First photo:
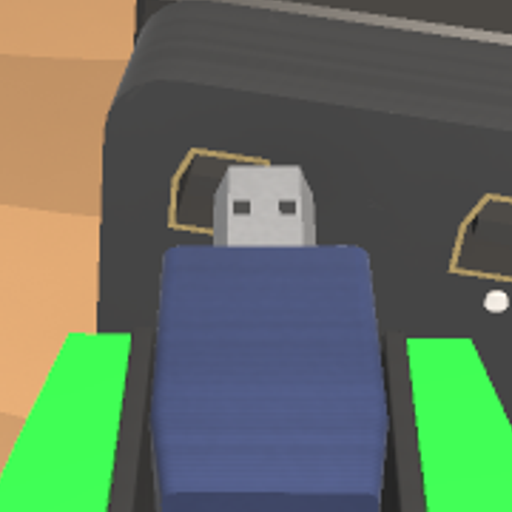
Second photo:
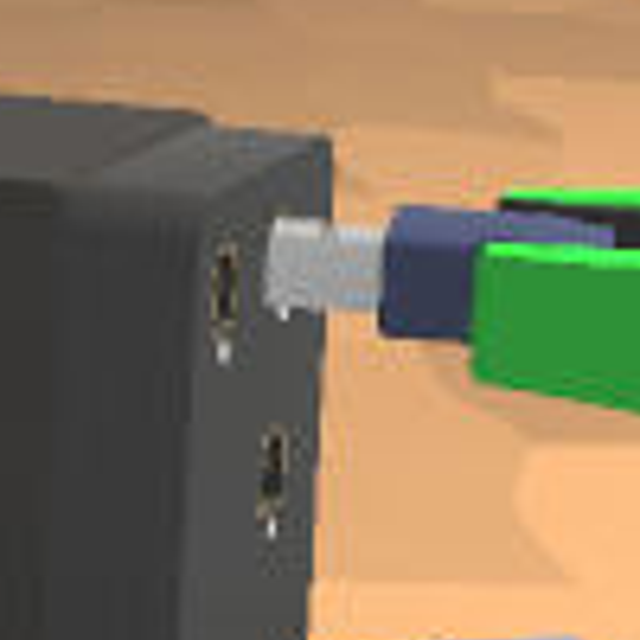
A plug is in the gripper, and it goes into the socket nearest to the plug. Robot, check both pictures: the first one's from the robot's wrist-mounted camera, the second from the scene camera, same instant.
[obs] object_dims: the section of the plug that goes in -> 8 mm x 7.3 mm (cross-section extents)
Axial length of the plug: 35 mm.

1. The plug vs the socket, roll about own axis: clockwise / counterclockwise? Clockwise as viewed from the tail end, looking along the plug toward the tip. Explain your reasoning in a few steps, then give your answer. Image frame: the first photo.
Across its tip, its midline runs from x=214, y=201 to x=312, y=201
Matched to the socket, that would run from x=214, y=197 to x=312, y=205
So it's rolled about 6° counterclockwise
=> counterclockwise
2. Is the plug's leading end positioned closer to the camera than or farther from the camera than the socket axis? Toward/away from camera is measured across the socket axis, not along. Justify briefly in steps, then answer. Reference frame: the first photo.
The first photo: tip at x=263, y=201, socket at x=225, y=195
The second photo: tip at x=270, y=259, socket at x=224, y=288
Let g be the gap along the axis, d the offset away from the first photo's camera, and s the offset to the right in the first photo
s ≈ 3.2 mm
In the first photo it looks -0.3 mm out along the axis: 0.59 g + 0.81 d - 0.02 s = -0.3
In the second photo it looks 4.4 mm out along the axis: 0.97 g + 0.03 d + 0.25 s = 4.4
Solving: g = 3.8 mm, d = -3.1 mm
=> closer
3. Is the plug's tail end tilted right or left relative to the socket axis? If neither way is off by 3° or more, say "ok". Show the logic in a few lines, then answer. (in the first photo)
Tip at x=263, y=201
30 mm back along its center line: x=268, y=483
If it were straight, that would be at x=208, y=474
The difference has a component of 61.1 px right
At about 15.81 px/mm, that's 61.1 / 15.81 = 3.9 mm
Its tail end leans asin(3.9 / 30) = 7° that way, so its tip points left
=> right
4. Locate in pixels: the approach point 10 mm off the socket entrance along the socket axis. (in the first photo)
x=207, y=267
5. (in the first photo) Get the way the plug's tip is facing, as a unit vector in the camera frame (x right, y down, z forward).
[0.01, -0.63, 0.78]
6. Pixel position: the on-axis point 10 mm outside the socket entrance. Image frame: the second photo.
x=319, y=298
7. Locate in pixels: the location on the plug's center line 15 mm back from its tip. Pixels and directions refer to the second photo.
x=416, y=271
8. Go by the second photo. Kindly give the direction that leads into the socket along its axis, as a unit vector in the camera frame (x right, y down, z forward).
[-0.97, -0.08, 0.25]
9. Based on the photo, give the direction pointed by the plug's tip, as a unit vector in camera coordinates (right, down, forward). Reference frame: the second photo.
[-0.99, -0.08, 0.12]
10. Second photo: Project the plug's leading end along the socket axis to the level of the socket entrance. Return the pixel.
x=234, y=256
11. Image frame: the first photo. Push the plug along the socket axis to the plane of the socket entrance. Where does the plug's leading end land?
x=268, y=174
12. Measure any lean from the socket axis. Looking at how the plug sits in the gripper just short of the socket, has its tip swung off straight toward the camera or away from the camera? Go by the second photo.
Its tip has swung 7° toward the camera.
